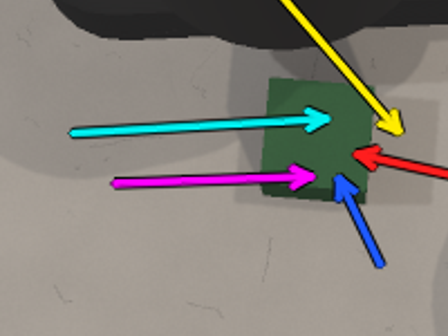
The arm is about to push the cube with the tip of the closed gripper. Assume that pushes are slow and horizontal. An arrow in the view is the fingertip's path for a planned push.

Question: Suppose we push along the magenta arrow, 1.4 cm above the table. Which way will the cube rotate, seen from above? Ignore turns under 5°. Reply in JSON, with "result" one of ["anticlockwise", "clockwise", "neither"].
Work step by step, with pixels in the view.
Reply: The push goes from (115, 183) to (310, 176).
In the view, it goes mostly right.
The center of mass is at (318, 142).
The push's line passes below the center of mass.
Pushing right, below the center of mass, turns it counterclockwise.
Answer: {"result": "anticlockwise"}
